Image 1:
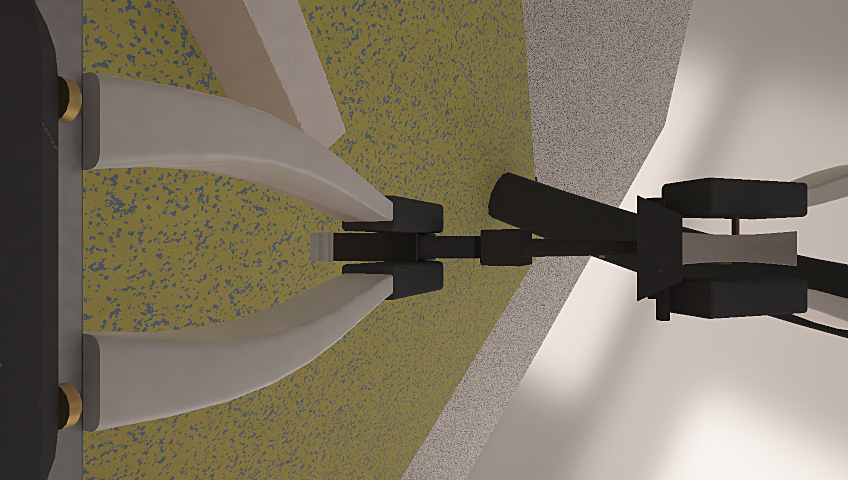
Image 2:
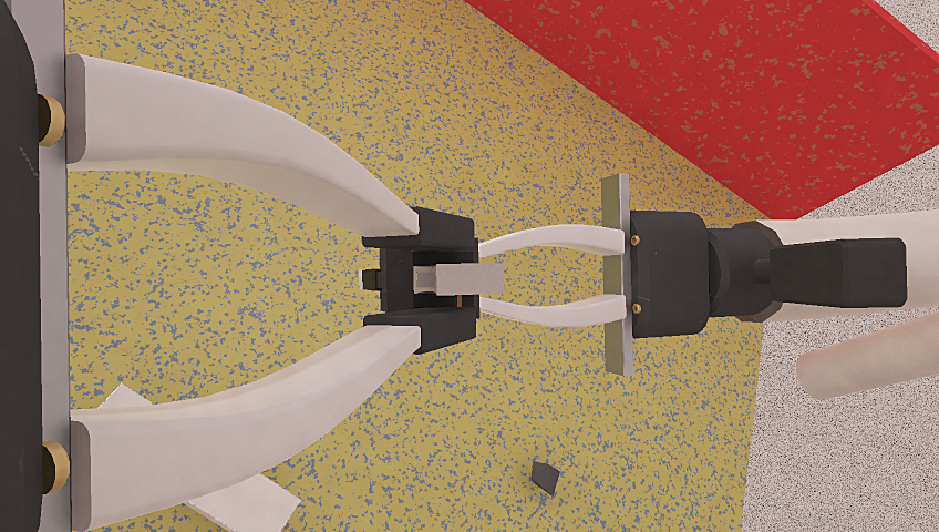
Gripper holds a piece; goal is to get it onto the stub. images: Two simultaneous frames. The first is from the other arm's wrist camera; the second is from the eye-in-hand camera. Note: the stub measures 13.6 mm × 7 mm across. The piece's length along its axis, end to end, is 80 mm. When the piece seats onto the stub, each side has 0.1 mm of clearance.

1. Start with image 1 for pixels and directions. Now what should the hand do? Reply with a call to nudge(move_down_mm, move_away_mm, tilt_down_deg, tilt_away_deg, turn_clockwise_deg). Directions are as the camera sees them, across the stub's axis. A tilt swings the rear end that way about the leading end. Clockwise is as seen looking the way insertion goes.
nudge(-0.1, 0.0, 0, 0, 0)
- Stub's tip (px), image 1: [481, 247]
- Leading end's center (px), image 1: [488, 247]
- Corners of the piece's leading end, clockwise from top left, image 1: [479, 229], [495, 230], [495, 263], [479, 265]
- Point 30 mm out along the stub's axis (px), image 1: [577, 247]
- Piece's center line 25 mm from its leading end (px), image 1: [568, 247]
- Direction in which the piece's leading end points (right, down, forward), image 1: [-0.92, 0.00, 0.39]
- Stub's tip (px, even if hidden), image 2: [402, 279]
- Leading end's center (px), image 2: [403, 279]
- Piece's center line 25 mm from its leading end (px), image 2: [419, 279]
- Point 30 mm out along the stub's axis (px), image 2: [420, 279]
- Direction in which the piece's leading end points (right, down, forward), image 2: [-0.35, 0.02, 0.94]
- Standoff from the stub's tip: 2.3 mm
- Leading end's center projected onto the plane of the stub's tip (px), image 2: [402, 279]
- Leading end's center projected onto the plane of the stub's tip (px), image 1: [481, 247]

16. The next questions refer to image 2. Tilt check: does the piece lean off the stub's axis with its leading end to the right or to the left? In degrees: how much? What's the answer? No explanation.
0.1° left
